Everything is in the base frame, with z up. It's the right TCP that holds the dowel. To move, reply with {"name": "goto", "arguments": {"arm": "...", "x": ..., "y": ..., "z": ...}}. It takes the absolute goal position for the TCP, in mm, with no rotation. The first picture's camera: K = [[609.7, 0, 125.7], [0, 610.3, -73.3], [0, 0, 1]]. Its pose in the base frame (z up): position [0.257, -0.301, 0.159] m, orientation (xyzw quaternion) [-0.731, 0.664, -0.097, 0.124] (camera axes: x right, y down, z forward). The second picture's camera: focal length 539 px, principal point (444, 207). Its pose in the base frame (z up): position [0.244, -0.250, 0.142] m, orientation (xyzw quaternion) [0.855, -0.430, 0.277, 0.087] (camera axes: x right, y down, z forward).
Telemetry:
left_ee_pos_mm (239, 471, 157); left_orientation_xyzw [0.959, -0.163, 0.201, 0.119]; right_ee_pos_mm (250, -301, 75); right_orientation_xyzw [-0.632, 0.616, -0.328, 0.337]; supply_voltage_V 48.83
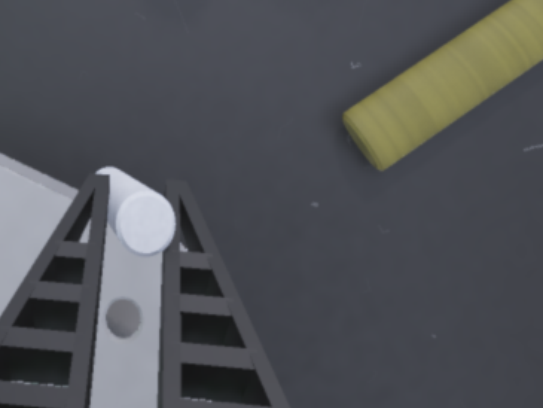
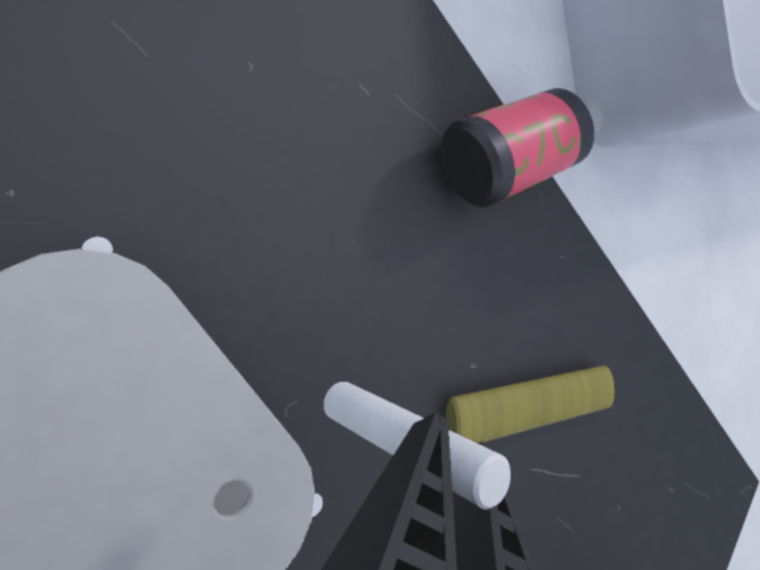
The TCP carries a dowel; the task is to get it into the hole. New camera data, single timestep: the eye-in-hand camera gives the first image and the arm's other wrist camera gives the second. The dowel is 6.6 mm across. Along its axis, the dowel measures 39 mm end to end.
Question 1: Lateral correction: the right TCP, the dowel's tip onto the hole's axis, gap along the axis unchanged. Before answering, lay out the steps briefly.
Now at (250, -301, 75)
Move by (-27, -4, 0)
x: 250 - 27 = 223
y: -301 - 4 = -305
z: 75 + 0 = 75
=> {"name": "goto", "arguments": {"arm": "right", "x": 223, "y": -305, "z": 75}}

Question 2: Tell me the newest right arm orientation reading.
[-0.632, 0.616, -0.328, 0.337]
